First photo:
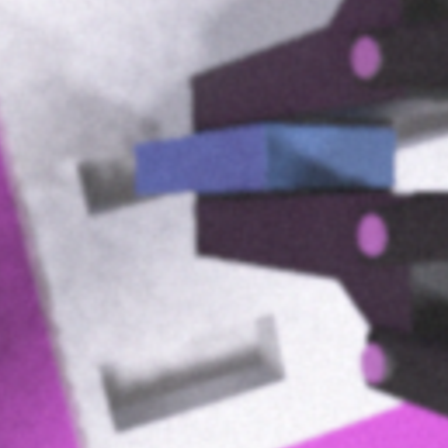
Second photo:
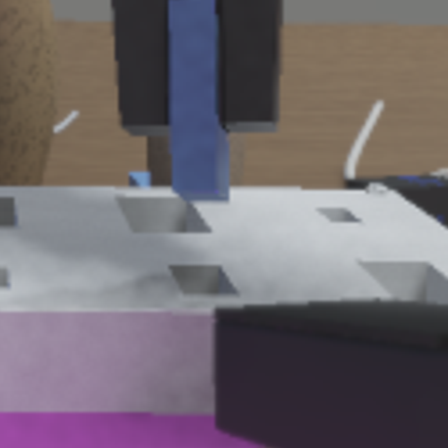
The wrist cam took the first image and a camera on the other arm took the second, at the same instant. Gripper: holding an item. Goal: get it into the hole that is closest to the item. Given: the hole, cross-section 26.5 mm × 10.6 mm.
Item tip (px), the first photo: (195, 169)
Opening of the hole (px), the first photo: (148, 172)
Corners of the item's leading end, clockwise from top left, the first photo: (133, 144), (252, 145), (253, 192), (134, 194)
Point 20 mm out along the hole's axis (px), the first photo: (177, 176)
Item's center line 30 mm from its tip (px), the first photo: (302, 159)
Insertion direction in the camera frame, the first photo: [-0.14, -0.04, 0.99]
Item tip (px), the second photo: (201, 197)
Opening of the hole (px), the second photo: (202, 279)
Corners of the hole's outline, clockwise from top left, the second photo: (166, 264), (219, 264), (240, 295), (183, 295)
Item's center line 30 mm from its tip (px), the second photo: (199, 46)
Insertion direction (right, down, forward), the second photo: [-0.01, 0.99, 0.13]
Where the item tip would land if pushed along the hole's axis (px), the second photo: (199, 273)
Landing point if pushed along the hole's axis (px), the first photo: (172, 167)
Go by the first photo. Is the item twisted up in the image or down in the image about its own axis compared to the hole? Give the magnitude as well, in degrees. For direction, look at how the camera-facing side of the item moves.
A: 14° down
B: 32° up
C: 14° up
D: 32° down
C
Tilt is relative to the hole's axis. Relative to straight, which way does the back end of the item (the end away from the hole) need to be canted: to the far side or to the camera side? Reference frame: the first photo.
Camera side
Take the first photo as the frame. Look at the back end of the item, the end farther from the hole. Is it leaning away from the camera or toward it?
Away
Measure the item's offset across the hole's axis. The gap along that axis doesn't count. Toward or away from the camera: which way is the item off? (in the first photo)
Away from the camera
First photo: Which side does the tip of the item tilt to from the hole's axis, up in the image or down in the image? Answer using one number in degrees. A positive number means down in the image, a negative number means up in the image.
+6
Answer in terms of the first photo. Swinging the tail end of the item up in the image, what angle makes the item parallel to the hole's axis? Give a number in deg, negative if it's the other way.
-6
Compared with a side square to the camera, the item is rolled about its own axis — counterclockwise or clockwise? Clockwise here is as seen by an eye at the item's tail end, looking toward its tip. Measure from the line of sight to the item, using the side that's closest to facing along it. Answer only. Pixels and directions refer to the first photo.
Clockwise
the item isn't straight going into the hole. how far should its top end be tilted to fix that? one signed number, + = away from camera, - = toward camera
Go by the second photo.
-15°
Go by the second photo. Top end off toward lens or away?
away
